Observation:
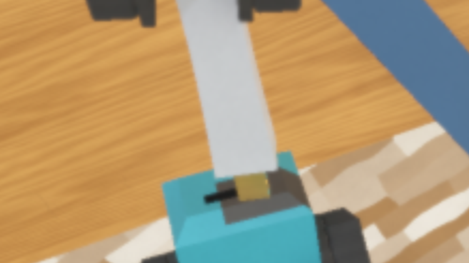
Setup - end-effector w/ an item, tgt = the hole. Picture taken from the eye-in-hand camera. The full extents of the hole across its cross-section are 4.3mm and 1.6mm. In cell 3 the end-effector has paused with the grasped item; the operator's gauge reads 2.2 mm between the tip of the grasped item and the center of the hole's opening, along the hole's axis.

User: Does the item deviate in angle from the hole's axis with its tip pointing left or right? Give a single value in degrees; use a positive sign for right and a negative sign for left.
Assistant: 1
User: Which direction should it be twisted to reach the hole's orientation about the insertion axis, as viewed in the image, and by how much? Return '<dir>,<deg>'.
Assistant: counterclockwise,10
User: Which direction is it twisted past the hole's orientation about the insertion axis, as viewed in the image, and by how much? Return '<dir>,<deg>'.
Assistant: clockwise,10
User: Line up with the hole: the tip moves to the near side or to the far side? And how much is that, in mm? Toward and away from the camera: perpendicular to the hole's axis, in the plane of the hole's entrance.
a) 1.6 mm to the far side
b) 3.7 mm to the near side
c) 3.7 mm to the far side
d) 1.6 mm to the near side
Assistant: c
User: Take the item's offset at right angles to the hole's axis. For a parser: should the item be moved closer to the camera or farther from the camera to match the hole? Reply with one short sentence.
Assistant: It should be moved farther from the camera.
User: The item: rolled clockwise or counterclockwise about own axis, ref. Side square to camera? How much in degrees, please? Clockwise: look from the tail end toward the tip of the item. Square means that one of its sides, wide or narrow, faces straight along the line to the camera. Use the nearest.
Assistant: 8 degrees clockwise
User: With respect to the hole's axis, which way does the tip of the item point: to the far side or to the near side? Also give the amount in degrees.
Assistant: 1 degree to the far side
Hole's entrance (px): (220, 195)
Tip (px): (254, 196)
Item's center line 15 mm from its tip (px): (234, 106)
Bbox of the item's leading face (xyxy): [239, 191, 270, 201]
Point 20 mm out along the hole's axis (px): (191, 74)
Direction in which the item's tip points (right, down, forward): [0.16, 0.69, 0.70]
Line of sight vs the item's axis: 45 degrees
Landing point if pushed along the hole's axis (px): (257, 208)
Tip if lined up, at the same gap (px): (217, 183)
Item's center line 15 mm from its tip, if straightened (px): (235, 104)
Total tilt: 1 degree
